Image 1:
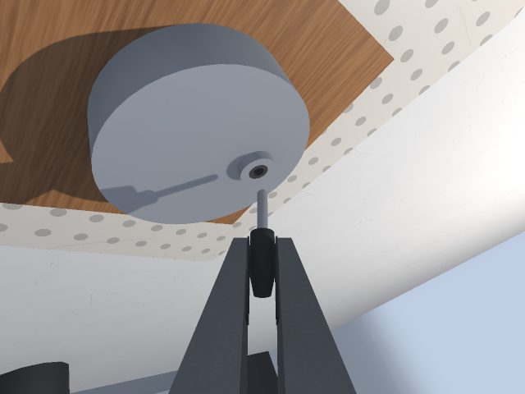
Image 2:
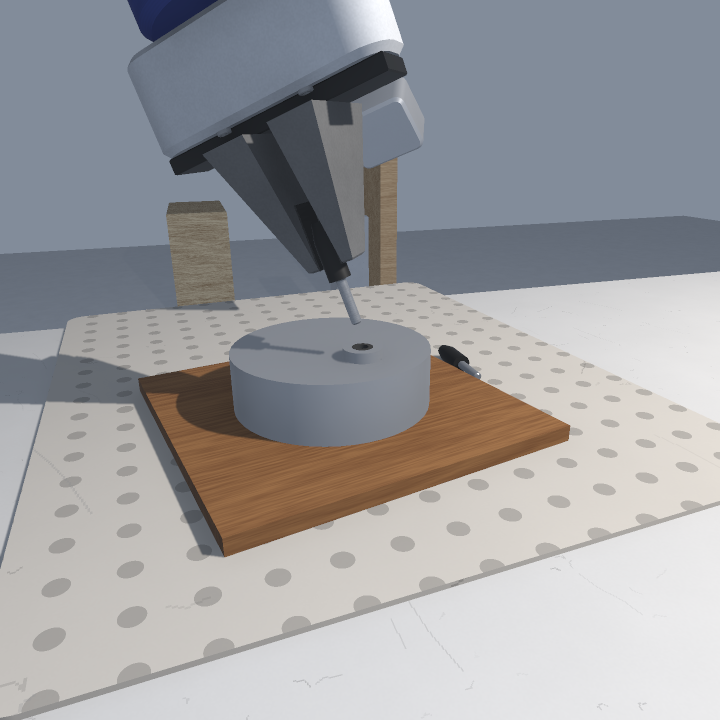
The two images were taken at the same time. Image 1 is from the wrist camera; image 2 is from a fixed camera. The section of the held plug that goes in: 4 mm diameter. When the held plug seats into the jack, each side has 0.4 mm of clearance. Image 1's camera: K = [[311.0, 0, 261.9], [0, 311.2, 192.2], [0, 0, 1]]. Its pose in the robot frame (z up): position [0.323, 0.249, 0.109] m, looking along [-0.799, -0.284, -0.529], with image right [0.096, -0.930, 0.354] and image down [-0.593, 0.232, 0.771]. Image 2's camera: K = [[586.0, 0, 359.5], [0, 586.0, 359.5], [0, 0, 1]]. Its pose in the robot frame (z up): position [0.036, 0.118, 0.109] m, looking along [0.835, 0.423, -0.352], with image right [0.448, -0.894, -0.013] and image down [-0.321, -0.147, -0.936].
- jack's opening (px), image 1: x=258, y=172
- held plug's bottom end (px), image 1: x=262, y=191
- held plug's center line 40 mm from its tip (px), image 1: x=262, y=295
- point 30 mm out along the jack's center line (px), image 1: x=287, y=233
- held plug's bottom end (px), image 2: x=357, y=323
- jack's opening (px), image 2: x=362, y=346
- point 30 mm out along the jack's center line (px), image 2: x=361, y=269
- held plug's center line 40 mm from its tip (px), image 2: x=318, y=222
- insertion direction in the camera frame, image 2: [0.01, 0.94, 0.35]
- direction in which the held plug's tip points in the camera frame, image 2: [0.35, 0.91, 0.23]
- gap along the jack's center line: 9.4 mm
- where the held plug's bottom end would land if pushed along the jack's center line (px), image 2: x=357, y=346
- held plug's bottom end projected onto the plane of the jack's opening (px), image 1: x=254, y=174
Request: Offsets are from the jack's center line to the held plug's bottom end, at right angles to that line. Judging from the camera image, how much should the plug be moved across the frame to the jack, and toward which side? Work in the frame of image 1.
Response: 1.9 mm toward the right
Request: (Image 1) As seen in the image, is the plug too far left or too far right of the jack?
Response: Too far left
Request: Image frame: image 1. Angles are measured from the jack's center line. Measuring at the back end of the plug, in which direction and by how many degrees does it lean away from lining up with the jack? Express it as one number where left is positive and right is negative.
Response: +20°
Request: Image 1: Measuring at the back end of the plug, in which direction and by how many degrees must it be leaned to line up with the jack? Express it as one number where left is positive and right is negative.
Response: -20°
